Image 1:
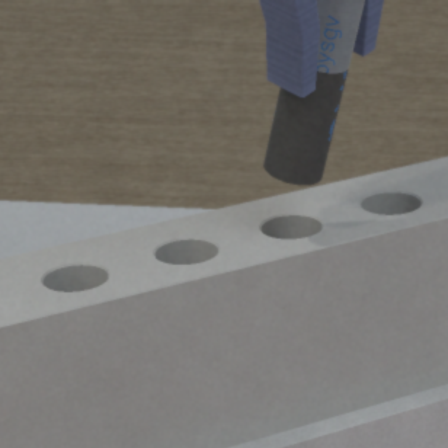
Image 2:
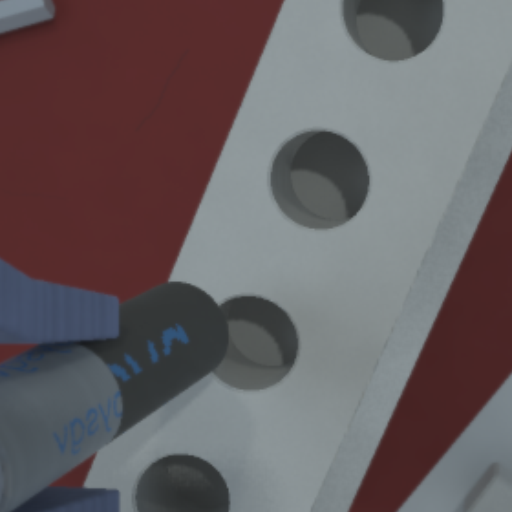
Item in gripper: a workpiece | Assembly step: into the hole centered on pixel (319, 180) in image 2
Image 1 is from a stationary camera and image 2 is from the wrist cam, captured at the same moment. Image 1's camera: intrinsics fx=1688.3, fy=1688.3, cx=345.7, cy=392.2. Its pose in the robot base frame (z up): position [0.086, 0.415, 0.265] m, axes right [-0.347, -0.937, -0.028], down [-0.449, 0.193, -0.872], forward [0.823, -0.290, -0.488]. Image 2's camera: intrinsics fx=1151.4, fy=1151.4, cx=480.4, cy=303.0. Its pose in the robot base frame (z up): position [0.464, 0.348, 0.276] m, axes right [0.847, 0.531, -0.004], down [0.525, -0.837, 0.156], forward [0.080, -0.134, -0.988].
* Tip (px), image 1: (292, 172)
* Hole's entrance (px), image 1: (186, 250)
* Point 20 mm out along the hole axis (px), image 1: (180, 172)
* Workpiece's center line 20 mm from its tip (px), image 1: (310, 94)
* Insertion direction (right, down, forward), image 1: [0.03, 0.87, 0.49]
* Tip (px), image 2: (183, 329)
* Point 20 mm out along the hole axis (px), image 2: (298, 187)
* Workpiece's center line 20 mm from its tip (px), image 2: (107, 374)
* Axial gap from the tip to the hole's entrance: 17.1 mm
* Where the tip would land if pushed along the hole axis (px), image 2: (211, 310)
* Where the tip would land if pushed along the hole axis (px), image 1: (295, 238)
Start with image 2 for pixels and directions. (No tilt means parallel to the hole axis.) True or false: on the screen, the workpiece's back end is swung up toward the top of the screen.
False
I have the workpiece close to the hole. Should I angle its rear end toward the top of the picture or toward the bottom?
Top
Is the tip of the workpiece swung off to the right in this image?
Yes.
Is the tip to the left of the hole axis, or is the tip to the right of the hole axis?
Left
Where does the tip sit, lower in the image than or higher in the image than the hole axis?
Lower
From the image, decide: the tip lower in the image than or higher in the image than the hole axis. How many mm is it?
20.1 mm lower
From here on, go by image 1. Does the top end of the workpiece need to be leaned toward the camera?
No
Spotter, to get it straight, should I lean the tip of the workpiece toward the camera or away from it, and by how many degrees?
Toward the camera, 4°
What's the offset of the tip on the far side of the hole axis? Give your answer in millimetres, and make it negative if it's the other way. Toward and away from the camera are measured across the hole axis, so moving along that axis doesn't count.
3.3
